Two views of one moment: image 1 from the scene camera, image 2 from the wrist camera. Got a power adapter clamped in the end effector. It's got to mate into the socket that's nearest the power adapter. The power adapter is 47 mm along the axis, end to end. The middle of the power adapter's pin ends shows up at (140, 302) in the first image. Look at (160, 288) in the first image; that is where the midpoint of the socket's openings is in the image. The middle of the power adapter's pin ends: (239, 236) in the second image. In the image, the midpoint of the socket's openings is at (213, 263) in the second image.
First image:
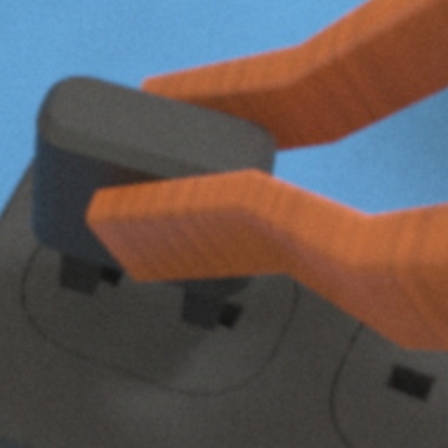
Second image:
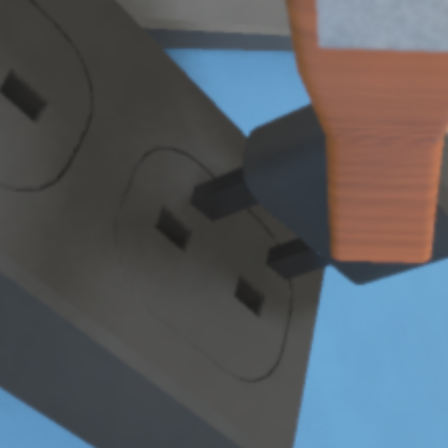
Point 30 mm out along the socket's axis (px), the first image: (169, 185)
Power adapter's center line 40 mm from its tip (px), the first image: (154, 152)
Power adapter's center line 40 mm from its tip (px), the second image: (413, 171)
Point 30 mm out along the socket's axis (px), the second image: (340, 212)
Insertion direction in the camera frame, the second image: [-0.83, 0.33, 0.44]
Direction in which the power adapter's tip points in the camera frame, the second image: [-0.83, 0.30, 0.47]
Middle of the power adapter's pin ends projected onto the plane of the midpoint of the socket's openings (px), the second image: (225, 242)
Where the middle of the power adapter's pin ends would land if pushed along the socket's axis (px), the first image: (139, 314)

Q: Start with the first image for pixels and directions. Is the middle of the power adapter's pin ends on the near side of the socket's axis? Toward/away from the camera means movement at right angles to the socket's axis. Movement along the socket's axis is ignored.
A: Yes

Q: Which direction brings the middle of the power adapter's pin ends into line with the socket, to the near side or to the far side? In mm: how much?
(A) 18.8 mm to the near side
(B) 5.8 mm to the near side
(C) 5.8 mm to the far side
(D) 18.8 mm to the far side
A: C

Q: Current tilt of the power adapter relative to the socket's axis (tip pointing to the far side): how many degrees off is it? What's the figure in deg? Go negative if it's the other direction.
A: -2.5

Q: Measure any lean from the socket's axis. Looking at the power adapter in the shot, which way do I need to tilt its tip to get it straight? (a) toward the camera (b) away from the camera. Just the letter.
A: b

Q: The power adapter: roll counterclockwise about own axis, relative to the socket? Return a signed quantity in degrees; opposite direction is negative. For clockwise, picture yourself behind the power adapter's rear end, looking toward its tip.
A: 5.1

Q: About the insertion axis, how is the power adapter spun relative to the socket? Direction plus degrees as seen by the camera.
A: CCW 5.1°

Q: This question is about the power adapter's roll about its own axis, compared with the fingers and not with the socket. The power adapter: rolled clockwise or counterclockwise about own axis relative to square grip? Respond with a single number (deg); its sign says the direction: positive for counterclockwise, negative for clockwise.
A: 0.2
